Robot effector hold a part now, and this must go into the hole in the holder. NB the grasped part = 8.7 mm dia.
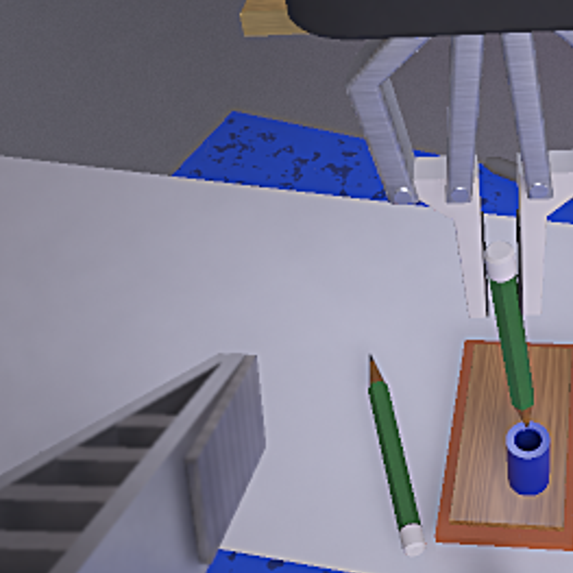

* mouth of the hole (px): (528, 439)
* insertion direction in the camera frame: [0.02, 0.69, 0.72]
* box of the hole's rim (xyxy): [515, 428, 541, 450]
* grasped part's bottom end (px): (527, 427)

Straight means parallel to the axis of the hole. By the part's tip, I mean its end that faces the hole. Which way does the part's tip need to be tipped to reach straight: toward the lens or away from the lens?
Toward the lens, by 5°.

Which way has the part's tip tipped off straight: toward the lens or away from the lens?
Away from the lens, by 5°.
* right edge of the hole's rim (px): (541, 439)

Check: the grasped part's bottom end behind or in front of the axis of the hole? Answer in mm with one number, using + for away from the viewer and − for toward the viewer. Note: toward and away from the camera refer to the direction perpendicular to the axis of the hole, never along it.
-0.1

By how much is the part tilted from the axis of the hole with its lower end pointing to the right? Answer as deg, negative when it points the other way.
4
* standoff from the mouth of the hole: 8.0 mm
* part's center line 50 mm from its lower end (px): (514, 348)
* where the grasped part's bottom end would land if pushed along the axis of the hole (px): (527, 439)
